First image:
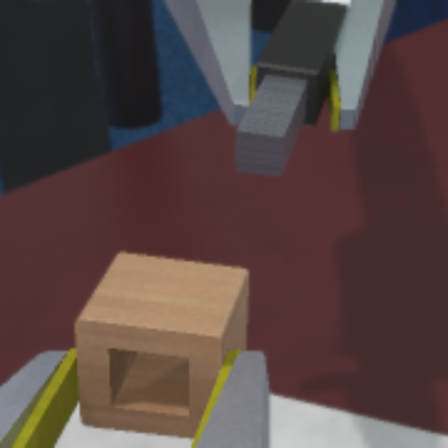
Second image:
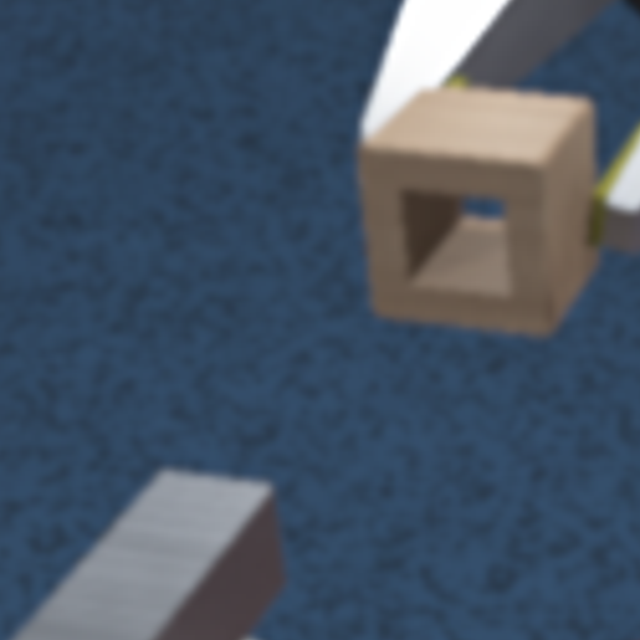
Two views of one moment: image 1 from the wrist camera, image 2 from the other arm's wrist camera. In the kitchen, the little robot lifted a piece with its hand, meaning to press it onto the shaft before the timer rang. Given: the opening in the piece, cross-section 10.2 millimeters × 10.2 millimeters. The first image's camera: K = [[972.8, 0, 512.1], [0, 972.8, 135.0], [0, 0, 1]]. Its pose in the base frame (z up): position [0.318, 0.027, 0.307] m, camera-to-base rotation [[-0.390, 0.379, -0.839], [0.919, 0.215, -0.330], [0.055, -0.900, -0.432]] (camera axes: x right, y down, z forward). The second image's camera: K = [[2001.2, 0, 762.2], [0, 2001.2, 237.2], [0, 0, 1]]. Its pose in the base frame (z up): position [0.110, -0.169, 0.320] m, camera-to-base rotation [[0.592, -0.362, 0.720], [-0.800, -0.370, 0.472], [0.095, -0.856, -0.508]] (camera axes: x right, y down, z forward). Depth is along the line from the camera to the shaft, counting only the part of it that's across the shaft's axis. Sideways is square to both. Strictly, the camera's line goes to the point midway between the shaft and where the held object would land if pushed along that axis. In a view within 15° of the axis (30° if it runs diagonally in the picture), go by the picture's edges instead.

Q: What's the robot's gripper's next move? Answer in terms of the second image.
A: It's lined up and straight, so guide it straight on.
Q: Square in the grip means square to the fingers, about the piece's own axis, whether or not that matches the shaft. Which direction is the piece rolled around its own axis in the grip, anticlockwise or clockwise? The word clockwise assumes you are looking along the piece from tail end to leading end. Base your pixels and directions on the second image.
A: Clockwise
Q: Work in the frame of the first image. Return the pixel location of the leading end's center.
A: [183, 311]
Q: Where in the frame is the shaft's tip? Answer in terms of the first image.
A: [258, 154]
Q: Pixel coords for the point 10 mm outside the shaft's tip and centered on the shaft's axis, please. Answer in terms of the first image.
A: [246, 181]
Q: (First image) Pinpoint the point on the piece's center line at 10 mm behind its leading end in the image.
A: [161, 357]
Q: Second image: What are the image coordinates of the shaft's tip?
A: [225, 527]
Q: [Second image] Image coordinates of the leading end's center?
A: [455, 242]
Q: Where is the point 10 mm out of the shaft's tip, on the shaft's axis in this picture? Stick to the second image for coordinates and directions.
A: [283, 454]
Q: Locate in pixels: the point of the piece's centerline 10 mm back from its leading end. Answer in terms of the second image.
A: [491, 197]
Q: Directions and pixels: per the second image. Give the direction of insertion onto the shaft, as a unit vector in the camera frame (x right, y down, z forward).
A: [-0.22, 0.44, -0.87]
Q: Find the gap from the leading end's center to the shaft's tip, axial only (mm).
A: 47
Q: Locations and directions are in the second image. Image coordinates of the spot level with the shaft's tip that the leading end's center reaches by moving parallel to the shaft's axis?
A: [229, 526]
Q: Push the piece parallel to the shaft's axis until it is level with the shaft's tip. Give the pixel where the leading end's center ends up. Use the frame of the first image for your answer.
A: [257, 153]
